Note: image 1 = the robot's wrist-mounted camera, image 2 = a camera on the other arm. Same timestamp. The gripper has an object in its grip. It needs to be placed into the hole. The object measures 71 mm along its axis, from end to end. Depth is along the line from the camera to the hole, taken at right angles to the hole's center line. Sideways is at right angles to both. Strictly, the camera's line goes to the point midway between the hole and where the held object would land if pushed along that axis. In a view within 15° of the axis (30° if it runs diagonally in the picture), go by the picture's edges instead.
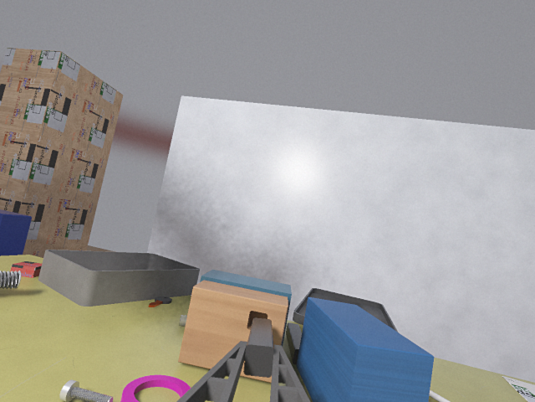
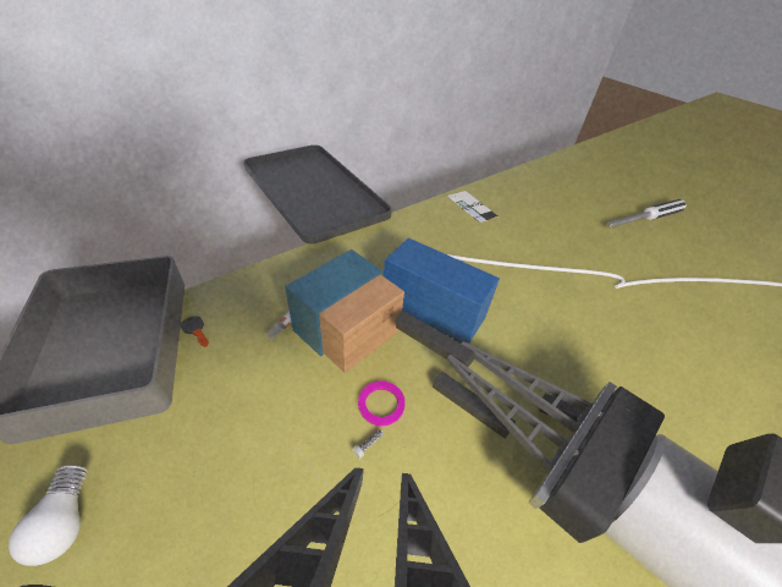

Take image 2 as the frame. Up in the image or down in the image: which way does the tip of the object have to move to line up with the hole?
down
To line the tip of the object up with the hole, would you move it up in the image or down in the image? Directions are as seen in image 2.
down
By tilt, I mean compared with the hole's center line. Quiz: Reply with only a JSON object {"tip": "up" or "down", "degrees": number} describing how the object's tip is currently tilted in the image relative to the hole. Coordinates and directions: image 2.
{"tip": "down", "degrees": 5}
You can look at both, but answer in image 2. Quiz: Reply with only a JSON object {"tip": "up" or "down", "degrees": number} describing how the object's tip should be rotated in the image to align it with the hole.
{"tip": "up", "degrees": 5}
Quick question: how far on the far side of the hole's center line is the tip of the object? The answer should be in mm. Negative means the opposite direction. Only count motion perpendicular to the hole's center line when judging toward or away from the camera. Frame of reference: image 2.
2.8
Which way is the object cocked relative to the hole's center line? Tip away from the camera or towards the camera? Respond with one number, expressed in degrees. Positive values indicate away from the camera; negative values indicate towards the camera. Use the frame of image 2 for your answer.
4
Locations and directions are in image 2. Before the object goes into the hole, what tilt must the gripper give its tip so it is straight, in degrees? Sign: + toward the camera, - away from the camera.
+4°
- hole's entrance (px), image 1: [257, 321]
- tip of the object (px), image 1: [261, 328]
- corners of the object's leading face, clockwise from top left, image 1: [253, 317], [271, 319], [270, 339], [251, 337]
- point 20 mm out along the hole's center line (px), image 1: [254, 330]
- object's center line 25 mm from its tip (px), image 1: [260, 337]
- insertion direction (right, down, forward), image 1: [0.05, 0.10, 0.99]
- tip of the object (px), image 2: [400, 319]
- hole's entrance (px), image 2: [388, 314]
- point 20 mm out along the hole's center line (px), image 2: [405, 327]
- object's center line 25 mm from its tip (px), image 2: [422, 333]
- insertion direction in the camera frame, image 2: [-0.72, -0.52, 0.45]
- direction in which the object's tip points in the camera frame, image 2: [-0.75, -0.42, 0.52]
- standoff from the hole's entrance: 10.8 mm
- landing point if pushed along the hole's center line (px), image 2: [391, 312]
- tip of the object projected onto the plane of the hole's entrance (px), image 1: [262, 323]
